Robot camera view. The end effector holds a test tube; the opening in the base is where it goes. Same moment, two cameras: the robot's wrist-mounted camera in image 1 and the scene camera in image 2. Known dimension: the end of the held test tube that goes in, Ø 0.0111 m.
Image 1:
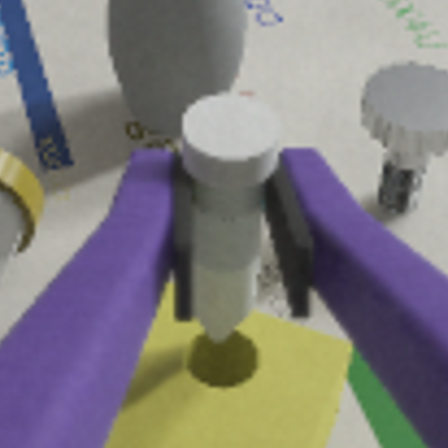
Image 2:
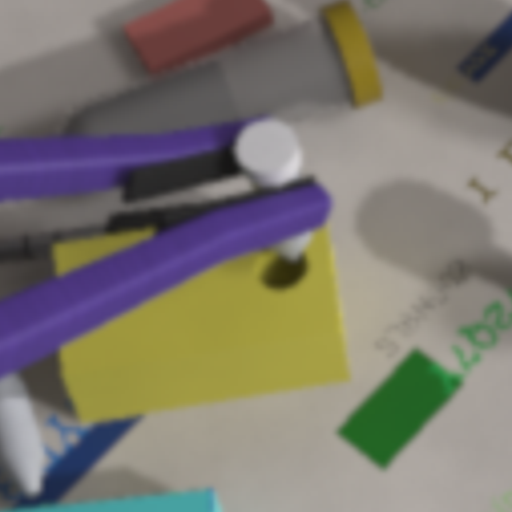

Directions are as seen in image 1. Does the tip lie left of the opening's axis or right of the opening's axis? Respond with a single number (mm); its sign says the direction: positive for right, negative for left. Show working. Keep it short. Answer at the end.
Tip at [218, 335], opening at [222, 357]
Gap along the axis ≈ 1.4 mm
Pushed straight in, it lands at [218, 340]
Its miss has a component of 5.1 px left
Scale that way ≈ 5.93 px/mm
Offset = 5.1 / 5.93 = 0.9 mm
Final answer: -0.9

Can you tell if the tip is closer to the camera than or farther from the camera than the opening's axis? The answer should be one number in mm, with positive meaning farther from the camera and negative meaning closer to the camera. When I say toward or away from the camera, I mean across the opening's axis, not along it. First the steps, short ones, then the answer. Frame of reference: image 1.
Image 1: tip at [218, 335], opening at [222, 357]
Image 2: tip at [292, 254], opening at [281, 266]
Let g be the gap along the axis, d the offset away from image 1's camera, and s the offset to the right in image 1
s ≈ -0.9 mm
In image 1 it looks 3.7 mm out along the axis: 0.6 g + 0.8 d = 3.7
In image 2 it looks 3.2 mm across the axis (right is positive): 0.96 d + 0.26 s = 3.2
Solving: g = 1.4 mm, d = 3.6 mm
Final answer: 3.6

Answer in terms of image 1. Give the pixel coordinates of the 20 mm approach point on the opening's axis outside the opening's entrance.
[226, 279]

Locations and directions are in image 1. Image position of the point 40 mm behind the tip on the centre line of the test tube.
[228, 162]

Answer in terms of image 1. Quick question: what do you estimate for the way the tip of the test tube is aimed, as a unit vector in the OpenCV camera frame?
[-0.04, 0.71, 0.70]

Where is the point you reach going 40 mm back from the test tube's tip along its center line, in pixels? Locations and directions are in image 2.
[271, 163]

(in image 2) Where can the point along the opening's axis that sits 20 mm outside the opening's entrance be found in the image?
[271, 222]

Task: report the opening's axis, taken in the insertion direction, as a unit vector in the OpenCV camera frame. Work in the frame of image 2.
[0.04, 0.56, 0.83]

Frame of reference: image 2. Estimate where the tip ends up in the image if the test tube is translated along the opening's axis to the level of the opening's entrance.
[293, 257]

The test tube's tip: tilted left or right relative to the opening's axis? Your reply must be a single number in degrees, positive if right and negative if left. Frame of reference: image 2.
1
